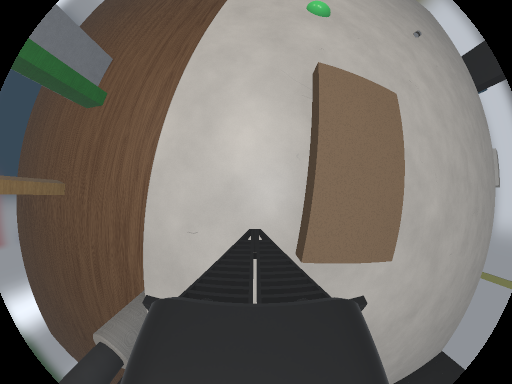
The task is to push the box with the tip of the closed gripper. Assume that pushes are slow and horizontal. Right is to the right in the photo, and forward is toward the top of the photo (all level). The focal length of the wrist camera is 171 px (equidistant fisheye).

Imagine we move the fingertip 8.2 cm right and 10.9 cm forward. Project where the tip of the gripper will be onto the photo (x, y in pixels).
(345, 105)

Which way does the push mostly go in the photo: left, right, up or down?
up

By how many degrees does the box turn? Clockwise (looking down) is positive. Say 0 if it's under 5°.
17
